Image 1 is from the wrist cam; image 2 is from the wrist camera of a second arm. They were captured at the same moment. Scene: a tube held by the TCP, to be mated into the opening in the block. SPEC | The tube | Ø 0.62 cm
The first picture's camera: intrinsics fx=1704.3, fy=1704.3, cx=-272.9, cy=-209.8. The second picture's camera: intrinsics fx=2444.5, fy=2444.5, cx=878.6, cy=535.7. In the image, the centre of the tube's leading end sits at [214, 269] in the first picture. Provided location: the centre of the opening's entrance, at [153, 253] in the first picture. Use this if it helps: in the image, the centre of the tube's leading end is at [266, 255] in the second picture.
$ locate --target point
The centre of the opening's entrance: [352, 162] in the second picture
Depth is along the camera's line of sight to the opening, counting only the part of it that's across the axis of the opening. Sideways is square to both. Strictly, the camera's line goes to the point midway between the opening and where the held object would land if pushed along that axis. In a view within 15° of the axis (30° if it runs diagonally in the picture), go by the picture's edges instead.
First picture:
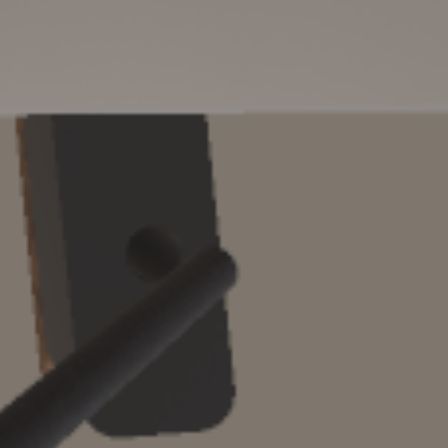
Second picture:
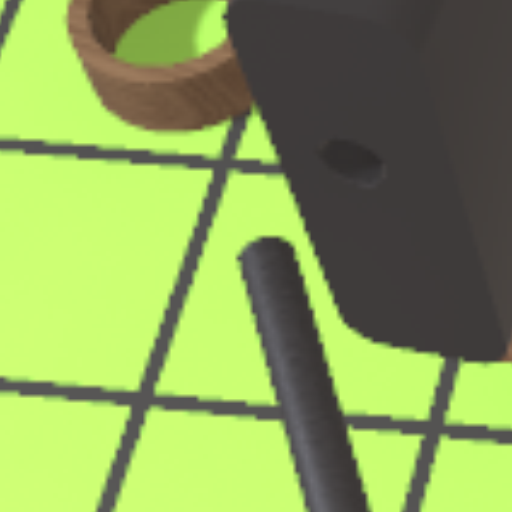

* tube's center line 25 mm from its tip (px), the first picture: [146, 327]
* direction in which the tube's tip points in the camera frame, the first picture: [0.56, -0.05, 0.83]
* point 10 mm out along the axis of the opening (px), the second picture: [320, 234]
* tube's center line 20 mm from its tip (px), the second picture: [306, 397]
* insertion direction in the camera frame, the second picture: [0.24, -0.84, 0.48]
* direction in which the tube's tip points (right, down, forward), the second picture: [-0.34, -0.79, 0.51]
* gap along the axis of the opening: 13.6 mm
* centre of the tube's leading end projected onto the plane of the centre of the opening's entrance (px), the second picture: [311, 158]
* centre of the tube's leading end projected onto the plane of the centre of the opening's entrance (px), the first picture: [188, 245]
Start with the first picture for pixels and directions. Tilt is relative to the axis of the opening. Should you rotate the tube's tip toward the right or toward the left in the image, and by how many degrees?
Toward the left, 33°
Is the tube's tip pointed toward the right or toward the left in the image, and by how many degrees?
Toward the right, 33°
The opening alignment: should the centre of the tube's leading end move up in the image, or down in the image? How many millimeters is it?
1.0 mm down
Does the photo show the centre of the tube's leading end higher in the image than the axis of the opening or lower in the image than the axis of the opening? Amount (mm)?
1.0 mm higher
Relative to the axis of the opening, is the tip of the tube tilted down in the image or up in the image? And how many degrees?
5 degrees up
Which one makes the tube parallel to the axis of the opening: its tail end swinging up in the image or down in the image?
up
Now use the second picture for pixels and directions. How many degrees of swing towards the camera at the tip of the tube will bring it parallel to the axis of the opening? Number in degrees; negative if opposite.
19
